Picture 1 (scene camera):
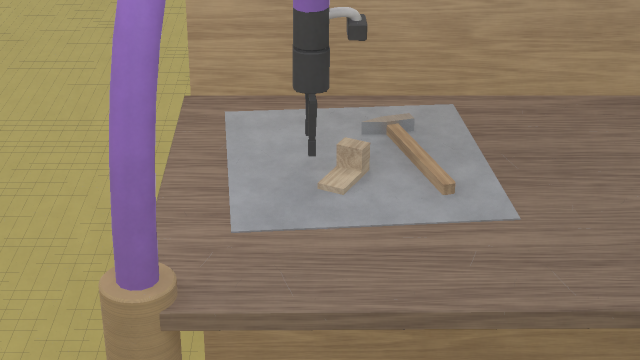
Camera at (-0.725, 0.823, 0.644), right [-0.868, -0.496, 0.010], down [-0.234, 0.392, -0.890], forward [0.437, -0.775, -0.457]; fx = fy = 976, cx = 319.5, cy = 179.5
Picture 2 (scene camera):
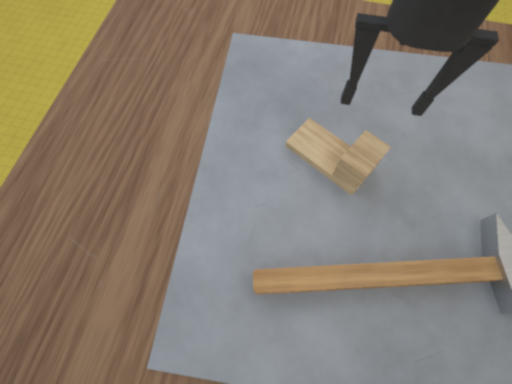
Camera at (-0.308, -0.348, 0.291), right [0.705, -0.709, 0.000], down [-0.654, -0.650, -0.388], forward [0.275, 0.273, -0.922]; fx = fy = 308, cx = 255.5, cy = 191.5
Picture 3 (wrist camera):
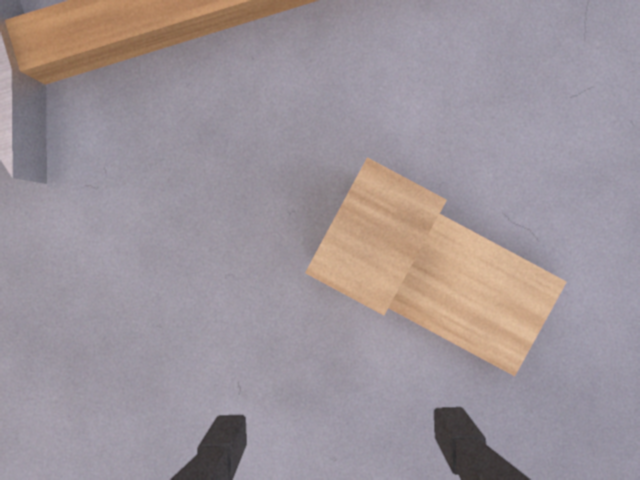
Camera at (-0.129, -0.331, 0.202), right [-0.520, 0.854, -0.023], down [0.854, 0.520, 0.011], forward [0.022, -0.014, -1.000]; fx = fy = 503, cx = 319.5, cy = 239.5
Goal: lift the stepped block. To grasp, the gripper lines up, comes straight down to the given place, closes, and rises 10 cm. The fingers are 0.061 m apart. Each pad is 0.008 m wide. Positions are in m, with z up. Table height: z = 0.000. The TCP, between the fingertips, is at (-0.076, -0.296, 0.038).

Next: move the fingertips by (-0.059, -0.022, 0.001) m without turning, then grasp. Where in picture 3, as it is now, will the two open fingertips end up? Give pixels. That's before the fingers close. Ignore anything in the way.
(283, 242) and (473, 234)

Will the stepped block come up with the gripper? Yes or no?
Yes

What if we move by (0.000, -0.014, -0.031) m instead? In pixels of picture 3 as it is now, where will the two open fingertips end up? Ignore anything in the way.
(229, 380) and (386, 374)

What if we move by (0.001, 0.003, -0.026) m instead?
(263, 410) and (425, 405)

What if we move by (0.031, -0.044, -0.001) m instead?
(87, 438) and (269, 432)
